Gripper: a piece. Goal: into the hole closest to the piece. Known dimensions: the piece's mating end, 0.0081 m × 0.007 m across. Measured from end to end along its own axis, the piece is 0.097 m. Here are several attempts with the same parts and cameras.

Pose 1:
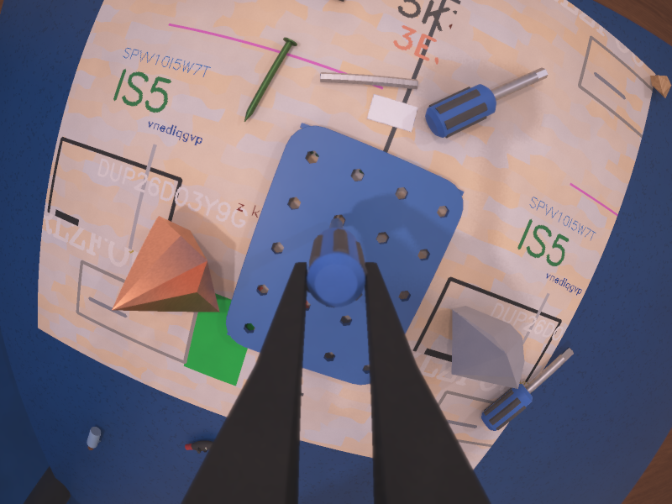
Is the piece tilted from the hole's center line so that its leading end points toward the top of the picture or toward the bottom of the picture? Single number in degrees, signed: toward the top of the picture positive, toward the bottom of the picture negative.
+3
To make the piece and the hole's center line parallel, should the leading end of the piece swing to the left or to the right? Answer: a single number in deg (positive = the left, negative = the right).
+1
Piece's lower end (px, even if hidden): [336, 223]

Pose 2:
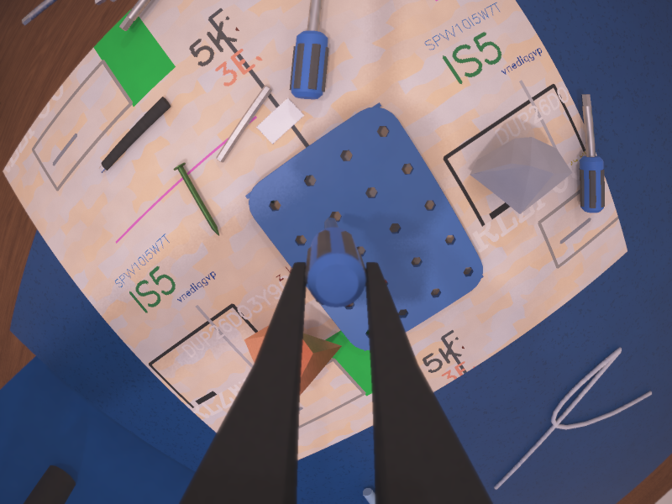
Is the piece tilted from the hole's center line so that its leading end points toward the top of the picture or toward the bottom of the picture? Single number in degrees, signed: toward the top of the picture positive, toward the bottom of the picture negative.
0
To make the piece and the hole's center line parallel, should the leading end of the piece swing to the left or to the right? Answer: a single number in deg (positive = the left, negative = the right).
-1
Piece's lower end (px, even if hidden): [330, 223]

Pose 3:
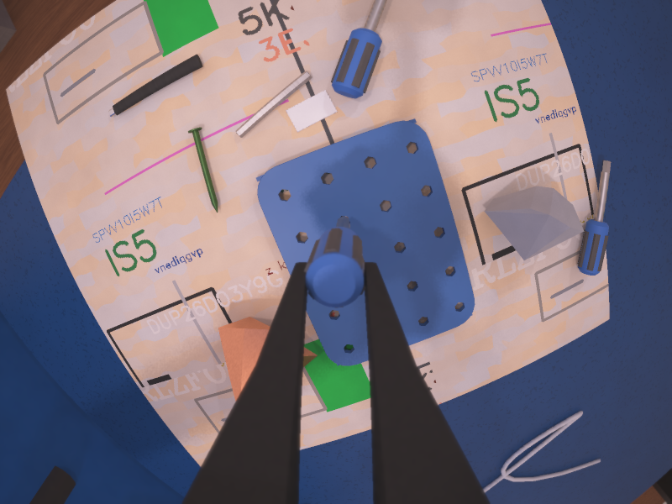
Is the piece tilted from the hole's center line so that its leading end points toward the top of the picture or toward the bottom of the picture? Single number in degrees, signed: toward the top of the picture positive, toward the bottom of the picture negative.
+2
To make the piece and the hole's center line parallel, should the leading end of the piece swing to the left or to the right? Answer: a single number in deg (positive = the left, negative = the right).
+5
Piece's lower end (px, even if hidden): [343, 221]
